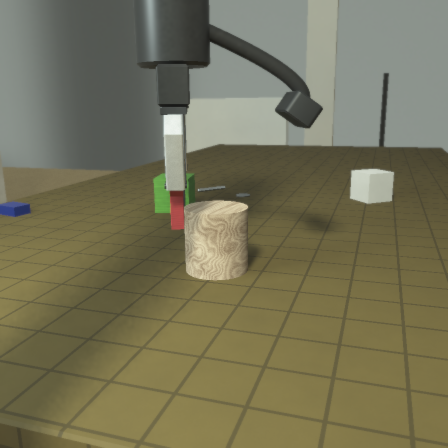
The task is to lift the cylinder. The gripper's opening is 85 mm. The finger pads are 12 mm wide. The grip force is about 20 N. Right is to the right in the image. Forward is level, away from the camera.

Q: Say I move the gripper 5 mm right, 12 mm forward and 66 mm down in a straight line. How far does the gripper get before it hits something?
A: About 58 mm
